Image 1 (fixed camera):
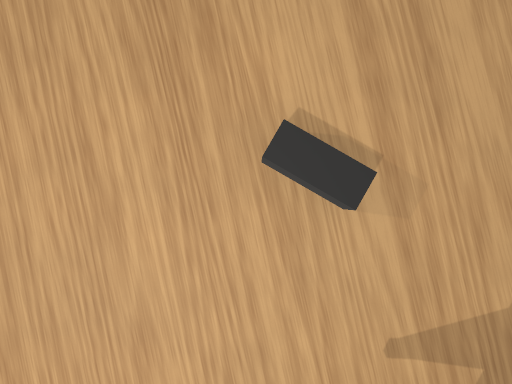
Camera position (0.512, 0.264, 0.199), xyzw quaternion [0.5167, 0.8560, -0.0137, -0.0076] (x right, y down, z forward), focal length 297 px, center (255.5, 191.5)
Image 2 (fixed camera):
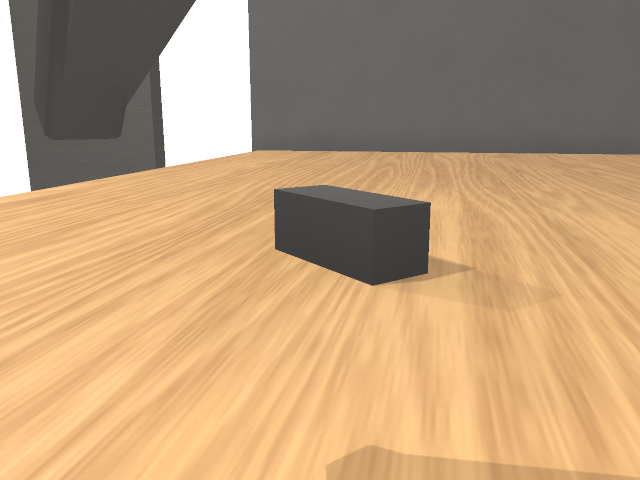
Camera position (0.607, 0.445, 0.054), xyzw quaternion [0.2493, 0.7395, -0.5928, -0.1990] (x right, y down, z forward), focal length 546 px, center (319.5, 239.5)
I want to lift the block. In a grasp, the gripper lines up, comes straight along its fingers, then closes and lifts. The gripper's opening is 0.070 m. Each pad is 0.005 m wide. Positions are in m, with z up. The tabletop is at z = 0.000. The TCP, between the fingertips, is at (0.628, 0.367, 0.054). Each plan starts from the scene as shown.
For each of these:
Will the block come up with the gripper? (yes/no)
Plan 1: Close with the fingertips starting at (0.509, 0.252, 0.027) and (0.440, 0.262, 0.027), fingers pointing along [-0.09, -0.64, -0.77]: no
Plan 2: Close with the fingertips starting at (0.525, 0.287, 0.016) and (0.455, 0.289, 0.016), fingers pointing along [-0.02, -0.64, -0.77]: yes
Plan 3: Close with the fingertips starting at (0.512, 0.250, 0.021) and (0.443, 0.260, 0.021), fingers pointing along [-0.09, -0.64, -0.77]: yes
